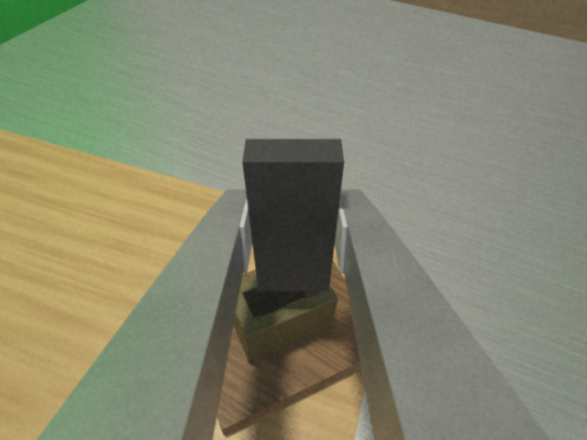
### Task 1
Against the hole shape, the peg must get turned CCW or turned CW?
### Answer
CCW
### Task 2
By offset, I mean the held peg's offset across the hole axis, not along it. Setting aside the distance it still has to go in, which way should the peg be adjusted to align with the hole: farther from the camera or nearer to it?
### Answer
Farther
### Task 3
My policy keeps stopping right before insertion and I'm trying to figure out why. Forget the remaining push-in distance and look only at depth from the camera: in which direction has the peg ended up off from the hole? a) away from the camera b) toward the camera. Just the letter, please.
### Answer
b
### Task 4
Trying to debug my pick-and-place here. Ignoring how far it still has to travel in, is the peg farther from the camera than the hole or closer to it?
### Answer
Closer
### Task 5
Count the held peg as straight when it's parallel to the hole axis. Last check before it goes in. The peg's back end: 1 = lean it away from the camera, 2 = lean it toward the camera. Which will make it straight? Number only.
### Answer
2
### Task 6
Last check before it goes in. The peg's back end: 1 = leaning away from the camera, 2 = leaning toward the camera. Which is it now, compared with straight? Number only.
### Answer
1
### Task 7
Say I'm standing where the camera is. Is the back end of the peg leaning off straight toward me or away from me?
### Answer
Away
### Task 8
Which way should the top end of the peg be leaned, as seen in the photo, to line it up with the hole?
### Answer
Right
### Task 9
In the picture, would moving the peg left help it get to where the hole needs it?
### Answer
Yes
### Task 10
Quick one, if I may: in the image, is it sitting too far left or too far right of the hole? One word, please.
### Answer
right
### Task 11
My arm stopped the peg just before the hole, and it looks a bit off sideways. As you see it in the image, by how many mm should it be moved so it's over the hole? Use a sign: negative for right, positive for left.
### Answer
+5 mm
